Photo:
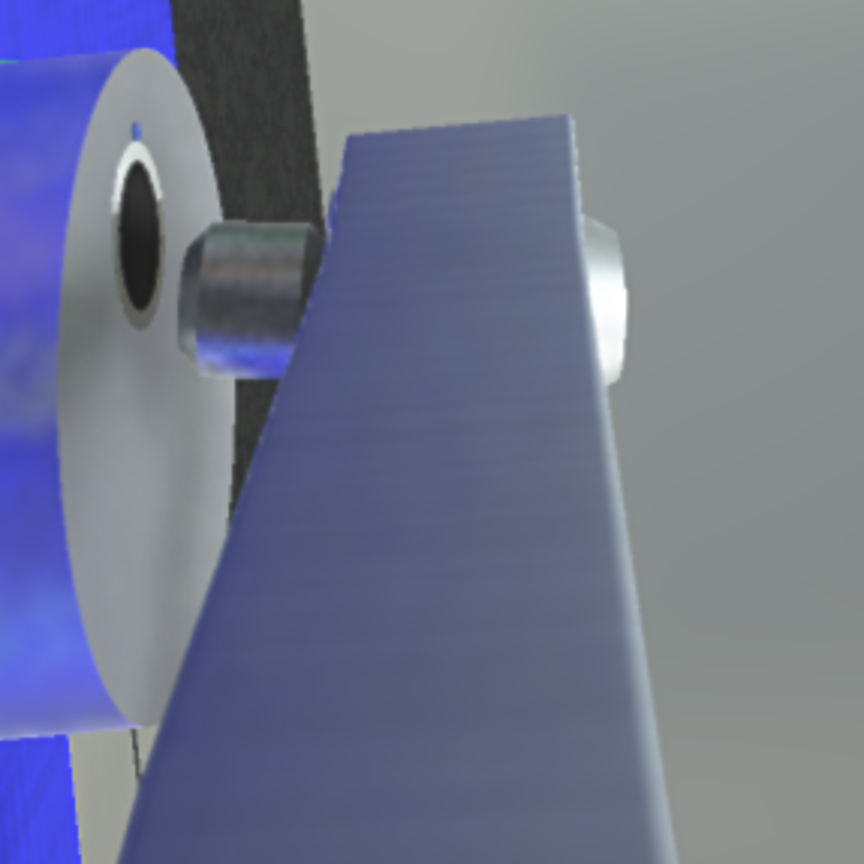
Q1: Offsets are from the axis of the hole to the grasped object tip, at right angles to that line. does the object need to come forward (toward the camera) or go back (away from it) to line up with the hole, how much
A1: back, 3 mm
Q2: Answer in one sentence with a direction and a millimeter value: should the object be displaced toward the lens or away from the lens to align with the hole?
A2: It should be displaced 3 mm away from the lens.
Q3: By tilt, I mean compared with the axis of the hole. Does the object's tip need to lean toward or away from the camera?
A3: It needs to lean away from the camera.
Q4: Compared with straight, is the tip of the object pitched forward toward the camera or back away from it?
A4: The tip is pitched forward toward the camera.
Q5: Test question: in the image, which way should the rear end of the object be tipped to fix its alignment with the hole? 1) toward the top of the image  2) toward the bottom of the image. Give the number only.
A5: 1
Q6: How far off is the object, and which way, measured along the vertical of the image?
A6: 6 mm toward the bottom
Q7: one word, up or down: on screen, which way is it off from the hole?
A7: down
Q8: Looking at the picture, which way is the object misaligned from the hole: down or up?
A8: Down
